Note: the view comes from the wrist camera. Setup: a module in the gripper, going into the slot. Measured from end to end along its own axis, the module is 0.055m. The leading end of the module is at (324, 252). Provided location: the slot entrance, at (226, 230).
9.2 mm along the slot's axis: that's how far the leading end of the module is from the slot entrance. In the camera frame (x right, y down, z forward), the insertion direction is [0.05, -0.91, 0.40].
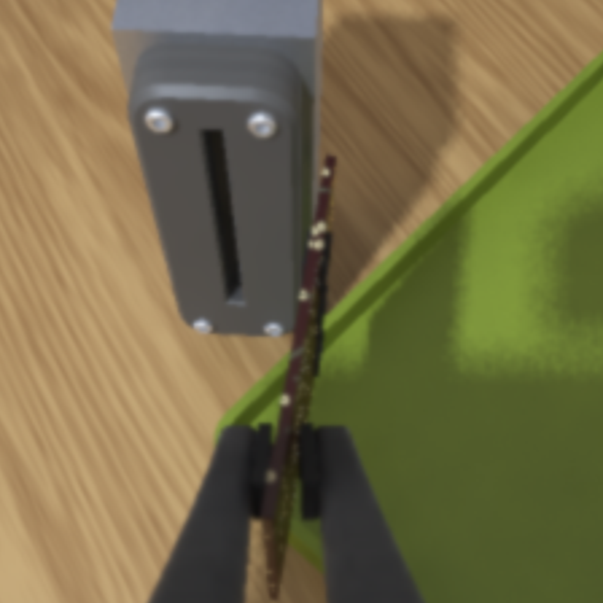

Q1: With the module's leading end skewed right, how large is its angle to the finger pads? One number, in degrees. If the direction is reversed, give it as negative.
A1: 9
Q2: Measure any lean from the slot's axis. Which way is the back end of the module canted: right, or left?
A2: It's canted left.
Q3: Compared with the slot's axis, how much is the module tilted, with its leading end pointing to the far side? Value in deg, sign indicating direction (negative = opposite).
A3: -1
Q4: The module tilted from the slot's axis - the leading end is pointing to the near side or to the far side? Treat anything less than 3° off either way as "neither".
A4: neither
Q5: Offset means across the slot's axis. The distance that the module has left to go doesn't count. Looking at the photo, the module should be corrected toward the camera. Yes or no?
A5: No
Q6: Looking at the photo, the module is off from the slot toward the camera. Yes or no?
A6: Yes
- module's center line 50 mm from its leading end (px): (276, 533)
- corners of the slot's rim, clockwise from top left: (202, 131), (222, 132), (243, 303), (228, 303)
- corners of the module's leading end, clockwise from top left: (325, 156), (336, 157), (323, 323), (315, 322)
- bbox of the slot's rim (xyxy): [202, 131, 243, 303]
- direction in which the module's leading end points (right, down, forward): [0.15, -0.91, 0.39]
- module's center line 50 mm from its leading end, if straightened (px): (309, 536)
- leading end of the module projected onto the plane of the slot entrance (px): (327, 208)
